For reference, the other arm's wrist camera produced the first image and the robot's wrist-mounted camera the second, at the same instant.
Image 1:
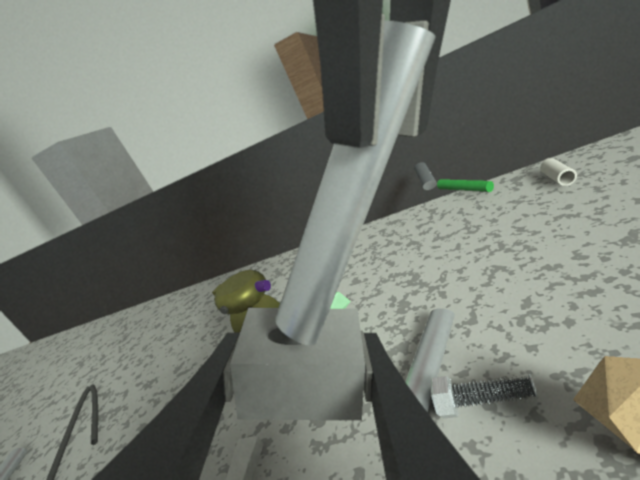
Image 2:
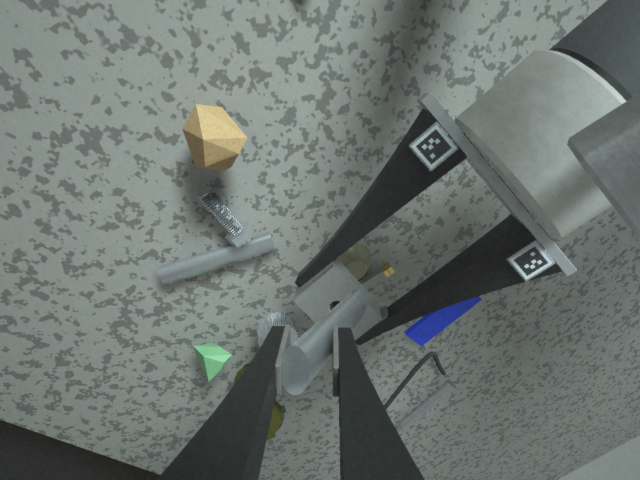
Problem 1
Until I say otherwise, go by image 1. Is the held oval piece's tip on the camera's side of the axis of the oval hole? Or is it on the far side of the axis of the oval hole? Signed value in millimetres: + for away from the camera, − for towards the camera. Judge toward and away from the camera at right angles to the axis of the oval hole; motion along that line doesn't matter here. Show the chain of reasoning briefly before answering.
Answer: Image 1: leading end at (296, 329), oval hole at (291, 333)
Image 2: leading end at (356, 305), oval hole at (341, 313)
Let g be the gap along the axis, d the offset away from image 1's camera, and s the offset to the right in image 1
s ≈ 1.5 mm
In image 1 it looks 1.3 mm out along the axis: 0.79 g + 0.62 d = 1.3
In image 2 it looks 8.8 mm across the axis (right is positive): -0.71 d - 0.7 s = 8.8
Solving: g = 12.5 mm, d = -13.9 mm
=> -13.9
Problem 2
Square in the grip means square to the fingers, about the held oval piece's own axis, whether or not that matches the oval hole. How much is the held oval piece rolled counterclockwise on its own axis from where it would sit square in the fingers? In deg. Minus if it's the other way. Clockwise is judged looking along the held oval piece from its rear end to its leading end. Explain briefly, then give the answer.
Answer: Across its leading end, its midline runs from (279, 314) to (314, 344)
Square in the fingers, that would run from (278, 314) to (314, 344)
So it's rolled about 1° clockwise
=> -1
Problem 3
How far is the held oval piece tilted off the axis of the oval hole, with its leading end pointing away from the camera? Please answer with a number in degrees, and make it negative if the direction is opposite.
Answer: -4
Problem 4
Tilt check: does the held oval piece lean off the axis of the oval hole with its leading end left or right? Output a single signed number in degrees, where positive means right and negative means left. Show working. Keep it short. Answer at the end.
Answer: Leading end at (296, 329)
50 mm back along its center line: (348, 185)
If it were straight, that would be at (290, 179)
The difference has a component of 58.5 px right
At about 3.55 px/mm, that's 58.5 / 3.55 = 16.5 mm
Its rear end leans asin(16.5 / 50) = 19° that way, so its leading end points left
=> -19
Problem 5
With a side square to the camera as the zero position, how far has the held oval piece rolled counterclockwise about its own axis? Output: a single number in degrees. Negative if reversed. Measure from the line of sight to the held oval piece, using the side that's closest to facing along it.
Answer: -36
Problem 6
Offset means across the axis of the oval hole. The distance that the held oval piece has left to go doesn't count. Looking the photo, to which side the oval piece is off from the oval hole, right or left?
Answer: Right
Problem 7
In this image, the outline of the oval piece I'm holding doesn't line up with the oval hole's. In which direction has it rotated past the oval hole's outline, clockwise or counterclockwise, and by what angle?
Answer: Clockwise, 43°.
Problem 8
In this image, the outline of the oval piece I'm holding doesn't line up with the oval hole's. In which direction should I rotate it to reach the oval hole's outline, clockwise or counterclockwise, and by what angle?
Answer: Counterclockwise, 43°.
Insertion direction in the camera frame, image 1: [0.00, 0.91, 0.41]
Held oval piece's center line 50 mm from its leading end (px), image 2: (330, 332)
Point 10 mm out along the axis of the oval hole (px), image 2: (342, 320)
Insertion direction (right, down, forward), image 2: [0.03, -0.26, 0.97]
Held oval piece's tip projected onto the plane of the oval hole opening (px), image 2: (355, 296)
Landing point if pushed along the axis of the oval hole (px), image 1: (297, 359)
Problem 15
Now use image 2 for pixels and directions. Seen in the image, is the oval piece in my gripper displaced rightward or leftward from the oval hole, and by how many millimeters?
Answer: Rightward, 9.3 mm
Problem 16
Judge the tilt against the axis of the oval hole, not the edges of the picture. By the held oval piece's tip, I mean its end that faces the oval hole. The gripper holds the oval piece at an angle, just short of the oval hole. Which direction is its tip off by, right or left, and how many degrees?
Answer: Right, 16 degrees
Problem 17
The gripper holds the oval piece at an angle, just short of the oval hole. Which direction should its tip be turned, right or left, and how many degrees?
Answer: Left, 16 degrees
